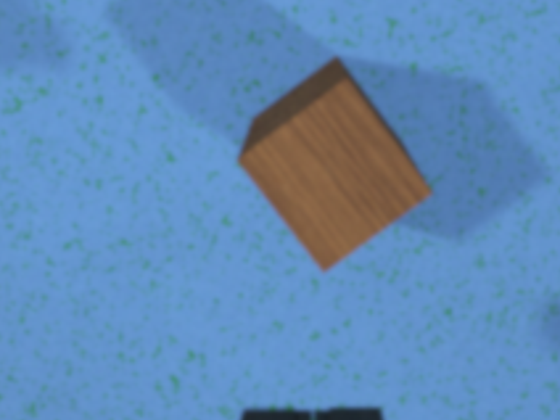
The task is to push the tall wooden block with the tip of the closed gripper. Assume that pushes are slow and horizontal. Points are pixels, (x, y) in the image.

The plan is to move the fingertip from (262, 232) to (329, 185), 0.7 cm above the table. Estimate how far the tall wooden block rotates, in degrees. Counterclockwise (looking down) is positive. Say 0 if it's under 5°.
41
